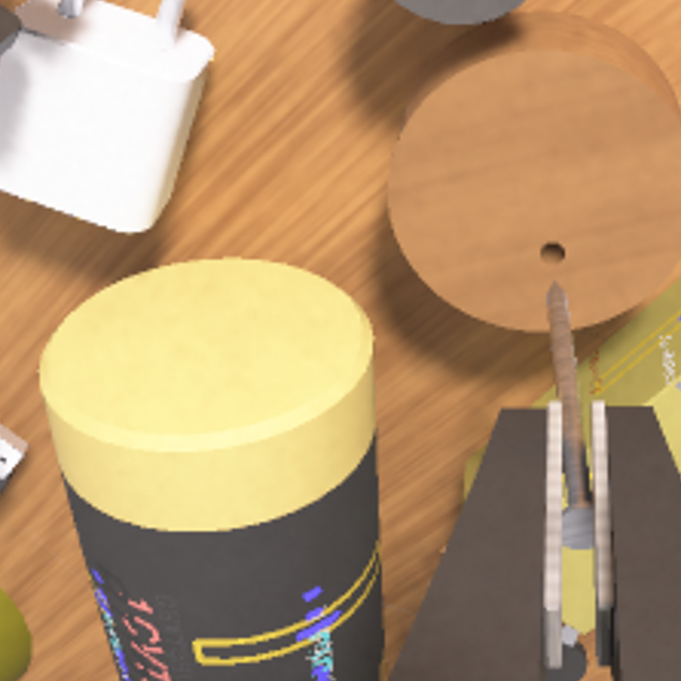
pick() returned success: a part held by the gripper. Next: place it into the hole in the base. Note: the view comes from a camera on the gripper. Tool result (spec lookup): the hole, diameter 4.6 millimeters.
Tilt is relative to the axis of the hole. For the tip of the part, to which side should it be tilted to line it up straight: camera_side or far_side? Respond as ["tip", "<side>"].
["tip", "far_side"]

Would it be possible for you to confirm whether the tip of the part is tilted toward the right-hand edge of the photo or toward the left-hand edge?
It is tilted toward the left-hand edge.

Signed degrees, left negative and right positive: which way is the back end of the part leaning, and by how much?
+3°

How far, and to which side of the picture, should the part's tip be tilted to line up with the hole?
3° to the right

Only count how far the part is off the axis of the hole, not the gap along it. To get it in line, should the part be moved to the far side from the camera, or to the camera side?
To the far side from the camera, 3.5 mm.
